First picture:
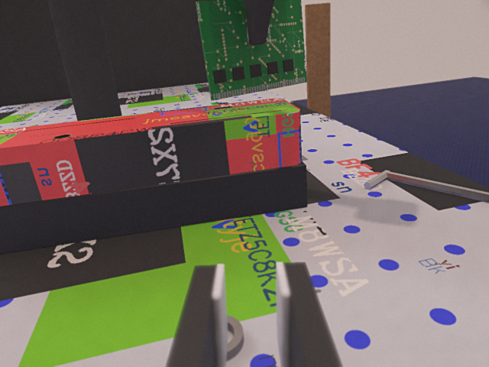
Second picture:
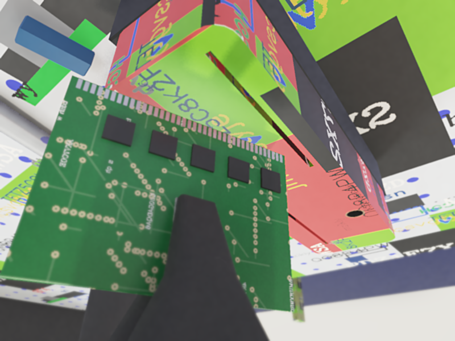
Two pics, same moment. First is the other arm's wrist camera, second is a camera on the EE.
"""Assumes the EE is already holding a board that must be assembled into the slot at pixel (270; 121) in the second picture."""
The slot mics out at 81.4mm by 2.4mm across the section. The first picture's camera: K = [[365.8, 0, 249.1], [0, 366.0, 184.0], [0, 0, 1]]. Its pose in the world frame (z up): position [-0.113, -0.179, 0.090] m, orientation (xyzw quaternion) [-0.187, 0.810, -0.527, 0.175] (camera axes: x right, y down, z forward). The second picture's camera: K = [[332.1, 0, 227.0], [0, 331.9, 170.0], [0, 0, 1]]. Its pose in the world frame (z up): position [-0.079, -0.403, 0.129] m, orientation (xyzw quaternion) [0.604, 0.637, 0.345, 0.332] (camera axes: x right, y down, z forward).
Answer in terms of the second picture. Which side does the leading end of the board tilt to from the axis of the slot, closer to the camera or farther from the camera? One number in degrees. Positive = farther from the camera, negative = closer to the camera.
-3
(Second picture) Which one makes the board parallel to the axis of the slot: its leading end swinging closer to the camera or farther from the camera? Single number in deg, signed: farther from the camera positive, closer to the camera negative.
+3
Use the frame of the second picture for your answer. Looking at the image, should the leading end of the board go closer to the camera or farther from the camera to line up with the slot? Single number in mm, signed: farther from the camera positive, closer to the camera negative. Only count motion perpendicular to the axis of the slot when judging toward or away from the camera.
+13.6
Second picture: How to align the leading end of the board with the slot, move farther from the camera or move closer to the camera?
Farther
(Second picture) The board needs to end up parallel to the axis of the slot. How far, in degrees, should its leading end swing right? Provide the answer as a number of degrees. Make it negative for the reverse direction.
-2
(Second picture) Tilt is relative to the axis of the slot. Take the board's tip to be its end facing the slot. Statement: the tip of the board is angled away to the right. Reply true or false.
true
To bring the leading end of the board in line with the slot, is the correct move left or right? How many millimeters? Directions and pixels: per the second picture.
28.9 mm right
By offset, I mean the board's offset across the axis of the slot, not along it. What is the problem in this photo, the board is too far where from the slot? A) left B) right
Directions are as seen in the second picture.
A
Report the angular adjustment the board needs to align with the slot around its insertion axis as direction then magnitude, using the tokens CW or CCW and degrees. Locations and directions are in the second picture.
CW 23
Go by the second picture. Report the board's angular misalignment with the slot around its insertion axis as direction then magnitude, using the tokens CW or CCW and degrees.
CCW 23
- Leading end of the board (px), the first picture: [262, 90]
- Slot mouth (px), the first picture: [227, 116]
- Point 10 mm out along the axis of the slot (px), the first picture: [226, 101]
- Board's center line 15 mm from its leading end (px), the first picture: [259, 68]
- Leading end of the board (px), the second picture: [193, 122]
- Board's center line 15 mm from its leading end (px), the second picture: [189, 158]
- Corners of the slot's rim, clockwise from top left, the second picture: [206, 56], [212, 52], [313, 164], [308, 166]
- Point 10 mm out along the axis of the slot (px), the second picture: [272, 141]
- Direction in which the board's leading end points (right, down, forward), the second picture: [0.03, -0.87, 0.49]
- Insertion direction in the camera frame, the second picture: [0.01, -0.84, 0.54]
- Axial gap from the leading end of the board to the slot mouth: 11.9 mm
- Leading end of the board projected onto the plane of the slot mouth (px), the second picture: [195, 97]
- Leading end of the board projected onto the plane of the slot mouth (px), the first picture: [263, 107]
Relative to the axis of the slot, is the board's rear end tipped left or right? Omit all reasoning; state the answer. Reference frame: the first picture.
Left
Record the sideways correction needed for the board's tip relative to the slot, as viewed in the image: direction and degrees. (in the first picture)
Left, 2°
